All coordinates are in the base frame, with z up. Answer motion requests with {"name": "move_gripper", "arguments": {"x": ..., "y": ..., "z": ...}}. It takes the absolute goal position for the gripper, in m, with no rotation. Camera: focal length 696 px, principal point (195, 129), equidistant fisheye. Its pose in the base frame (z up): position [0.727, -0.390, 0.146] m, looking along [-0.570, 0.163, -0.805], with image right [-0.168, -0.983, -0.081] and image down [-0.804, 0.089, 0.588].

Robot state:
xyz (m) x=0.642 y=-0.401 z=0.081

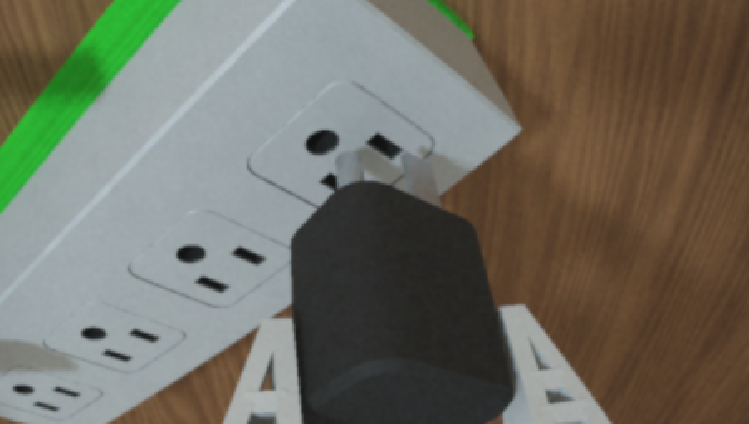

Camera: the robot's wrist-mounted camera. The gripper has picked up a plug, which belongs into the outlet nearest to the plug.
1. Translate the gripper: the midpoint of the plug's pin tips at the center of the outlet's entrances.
{"name": "move_gripper", "arguments": {"x": 0.643, "y": -0.396, "z": 0.077}}

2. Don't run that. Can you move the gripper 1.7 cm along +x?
{"name": "move_gripper", "arguments": {"x": 0.659, "y": -0.401, "z": 0.081}}
